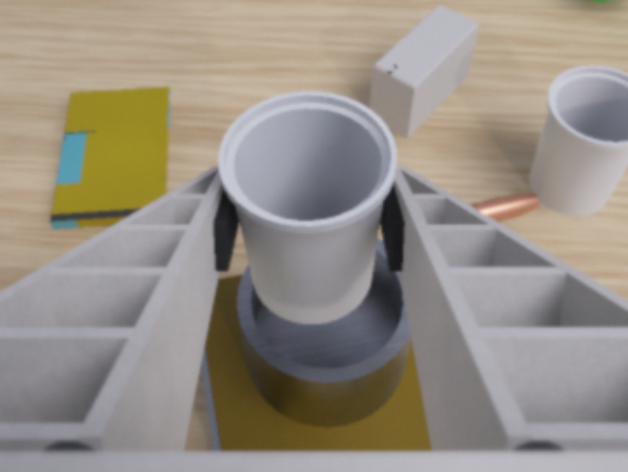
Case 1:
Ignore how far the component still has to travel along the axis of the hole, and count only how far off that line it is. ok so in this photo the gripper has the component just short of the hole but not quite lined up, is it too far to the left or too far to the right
too far to the left

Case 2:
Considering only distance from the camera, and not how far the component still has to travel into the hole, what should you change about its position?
Move it closer to the camera

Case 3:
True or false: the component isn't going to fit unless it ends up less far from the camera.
True

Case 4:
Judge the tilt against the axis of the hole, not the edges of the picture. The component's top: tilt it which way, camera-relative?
Toward the camera.
